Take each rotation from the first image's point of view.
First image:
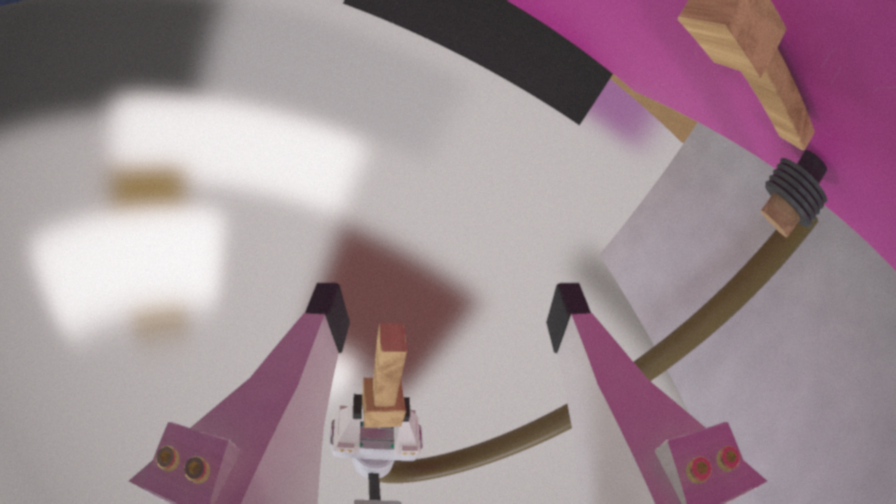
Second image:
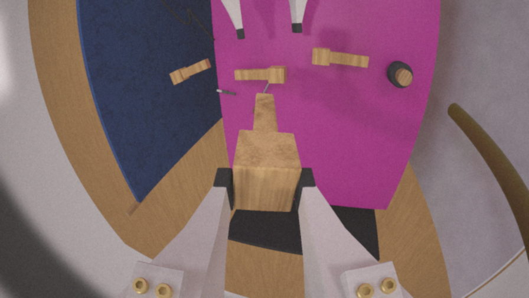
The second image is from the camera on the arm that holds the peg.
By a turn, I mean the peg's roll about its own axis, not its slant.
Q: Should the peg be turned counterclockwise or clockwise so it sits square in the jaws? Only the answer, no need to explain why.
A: clockwise
